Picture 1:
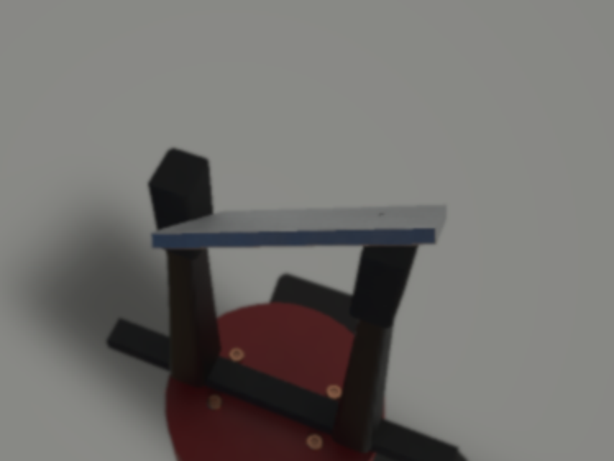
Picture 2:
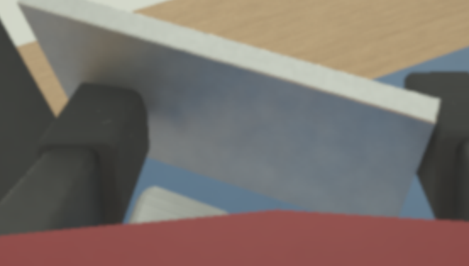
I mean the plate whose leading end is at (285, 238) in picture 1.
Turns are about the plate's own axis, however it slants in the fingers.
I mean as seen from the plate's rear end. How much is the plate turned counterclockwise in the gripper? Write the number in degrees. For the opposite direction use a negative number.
-20
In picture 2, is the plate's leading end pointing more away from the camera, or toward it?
away
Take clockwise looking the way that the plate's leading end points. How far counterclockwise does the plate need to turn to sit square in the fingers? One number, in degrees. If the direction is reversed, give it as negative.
20
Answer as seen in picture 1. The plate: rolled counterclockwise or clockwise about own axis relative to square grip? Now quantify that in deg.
20° counterclockwise
